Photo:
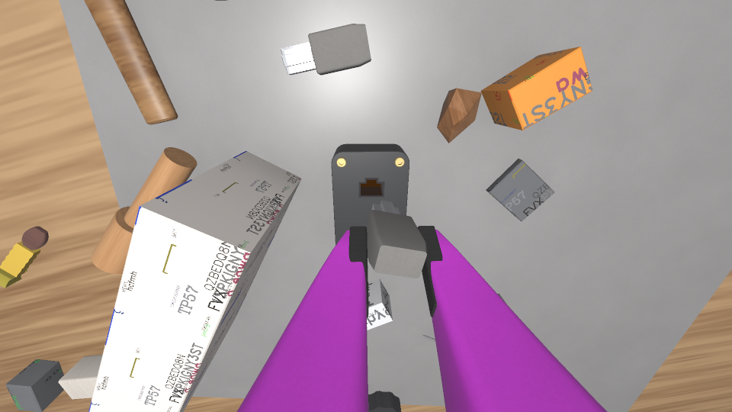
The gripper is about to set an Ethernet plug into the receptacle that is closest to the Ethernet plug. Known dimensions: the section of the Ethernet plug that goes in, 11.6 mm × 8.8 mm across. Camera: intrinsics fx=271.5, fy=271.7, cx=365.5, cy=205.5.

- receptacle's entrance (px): (371,189)
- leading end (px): (383,211)
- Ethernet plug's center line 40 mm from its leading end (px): (399,257)
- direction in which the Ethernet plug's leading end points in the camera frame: [-0.06, -0.35, 0.93]
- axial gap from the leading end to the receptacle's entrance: 26.0 mm
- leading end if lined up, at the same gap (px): (373,208)
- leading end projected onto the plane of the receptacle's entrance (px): (380,192)
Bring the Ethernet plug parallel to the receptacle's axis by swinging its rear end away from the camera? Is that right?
yes
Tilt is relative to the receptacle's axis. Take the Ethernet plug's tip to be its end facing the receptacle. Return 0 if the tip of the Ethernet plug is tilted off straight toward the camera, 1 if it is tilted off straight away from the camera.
1
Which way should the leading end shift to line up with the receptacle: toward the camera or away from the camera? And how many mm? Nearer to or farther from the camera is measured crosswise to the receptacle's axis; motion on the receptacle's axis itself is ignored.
toward, 2.4 mm
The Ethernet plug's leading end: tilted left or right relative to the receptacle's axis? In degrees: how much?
left, 3°
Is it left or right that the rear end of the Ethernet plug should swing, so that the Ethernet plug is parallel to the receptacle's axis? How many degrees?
left, 3°
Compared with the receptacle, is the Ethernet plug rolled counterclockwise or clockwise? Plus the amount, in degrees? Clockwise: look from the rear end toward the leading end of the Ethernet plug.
clockwise, 12°
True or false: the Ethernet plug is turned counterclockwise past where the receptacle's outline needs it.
False
